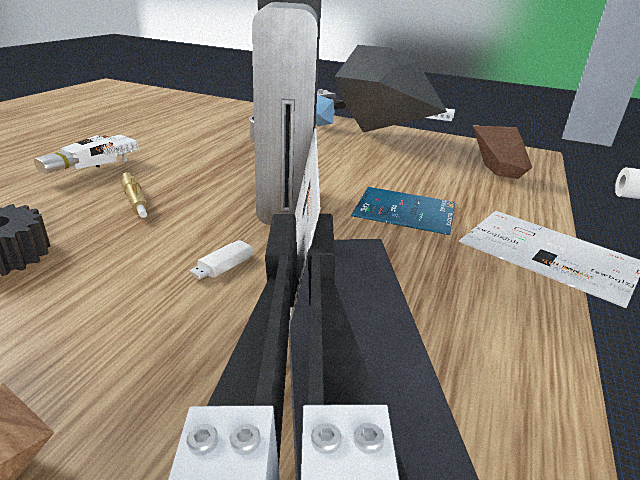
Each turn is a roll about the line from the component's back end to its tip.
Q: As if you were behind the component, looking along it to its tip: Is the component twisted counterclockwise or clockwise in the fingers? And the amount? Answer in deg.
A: Clockwise, 14 deg

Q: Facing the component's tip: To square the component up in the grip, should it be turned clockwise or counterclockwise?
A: Clockwise

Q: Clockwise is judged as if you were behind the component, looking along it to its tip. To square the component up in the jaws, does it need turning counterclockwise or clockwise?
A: Counterclockwise

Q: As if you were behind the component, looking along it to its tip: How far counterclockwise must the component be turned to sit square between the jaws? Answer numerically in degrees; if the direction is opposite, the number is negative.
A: 14
